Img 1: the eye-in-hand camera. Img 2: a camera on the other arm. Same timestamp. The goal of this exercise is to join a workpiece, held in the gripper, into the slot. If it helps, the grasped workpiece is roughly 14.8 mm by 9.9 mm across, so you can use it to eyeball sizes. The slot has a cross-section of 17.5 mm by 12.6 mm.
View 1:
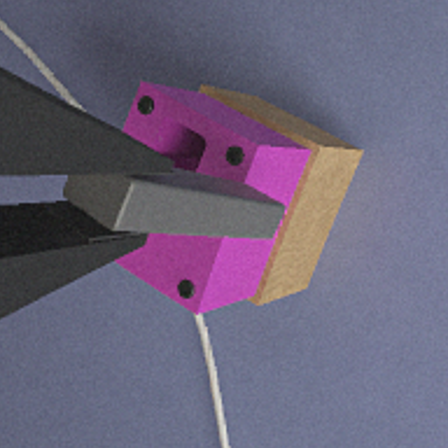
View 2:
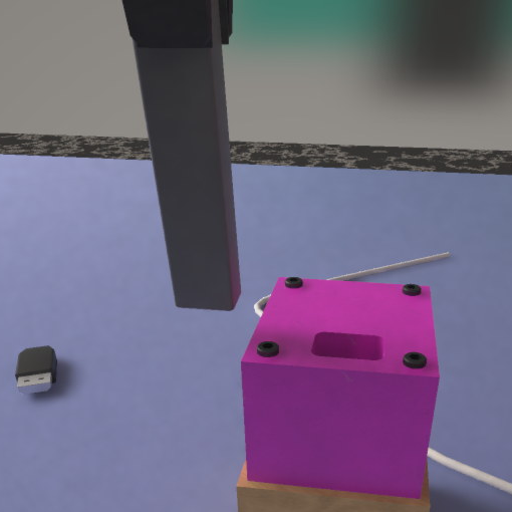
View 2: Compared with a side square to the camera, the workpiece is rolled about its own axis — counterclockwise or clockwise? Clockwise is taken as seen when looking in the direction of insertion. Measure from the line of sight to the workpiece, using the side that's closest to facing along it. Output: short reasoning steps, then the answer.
Across its tip, its midline runs from [182, 298] to [236, 301]
Square to the camera, that would run from [180, 302] to [236, 297]
So it's rolled about 18° clockwise
=> clockwise

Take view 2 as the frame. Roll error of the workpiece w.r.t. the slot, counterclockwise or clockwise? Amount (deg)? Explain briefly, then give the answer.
Across its tip, its midline runs from [182, 298] to [236, 301]
Matched to the slot, that would run from [182, 298] to [236, 301]
So it's rolled about 0°
=> 0°

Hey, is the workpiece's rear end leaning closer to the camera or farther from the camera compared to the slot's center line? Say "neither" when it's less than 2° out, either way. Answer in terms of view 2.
closer

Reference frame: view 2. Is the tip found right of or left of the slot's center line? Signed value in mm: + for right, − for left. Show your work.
Tip at [208, 300], slot at [348, 345]
Gap along the axis ≈ 8.6 mm
Pushed straight in, it lands at [211, 330]
Its miss has a component of 136.6 px left
Scale that way ≈ 3.98 px/mm
Offset = 136.6 / 3.98 = 34.3 mm
=> -34.3

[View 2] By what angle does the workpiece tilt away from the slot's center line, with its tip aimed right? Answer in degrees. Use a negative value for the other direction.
+1

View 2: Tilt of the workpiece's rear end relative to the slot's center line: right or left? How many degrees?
1° left

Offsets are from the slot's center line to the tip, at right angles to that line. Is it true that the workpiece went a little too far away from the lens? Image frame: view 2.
Yes

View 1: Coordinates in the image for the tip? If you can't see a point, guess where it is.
[257, 211]

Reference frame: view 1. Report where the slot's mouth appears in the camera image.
[178, 147]

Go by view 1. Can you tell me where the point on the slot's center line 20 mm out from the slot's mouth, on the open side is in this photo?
[138, 144]

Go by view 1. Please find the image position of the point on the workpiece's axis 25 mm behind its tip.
[213, 204]

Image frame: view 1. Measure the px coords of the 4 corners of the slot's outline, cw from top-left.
[164, 114], [208, 139], [192, 181], [149, 155]

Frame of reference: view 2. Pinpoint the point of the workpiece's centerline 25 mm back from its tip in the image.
[197, 202]

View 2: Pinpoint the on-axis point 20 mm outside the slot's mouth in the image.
[353, 268]

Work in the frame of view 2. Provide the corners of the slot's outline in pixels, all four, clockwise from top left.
[316, 331], [385, 336], [383, 361], [309, 355]

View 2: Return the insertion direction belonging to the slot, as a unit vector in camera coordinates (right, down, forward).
[0.00, 0.84, 0.54]

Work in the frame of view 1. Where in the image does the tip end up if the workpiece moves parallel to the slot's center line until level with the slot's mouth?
[271, 209]

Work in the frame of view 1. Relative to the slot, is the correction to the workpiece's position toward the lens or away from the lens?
Away from the lens
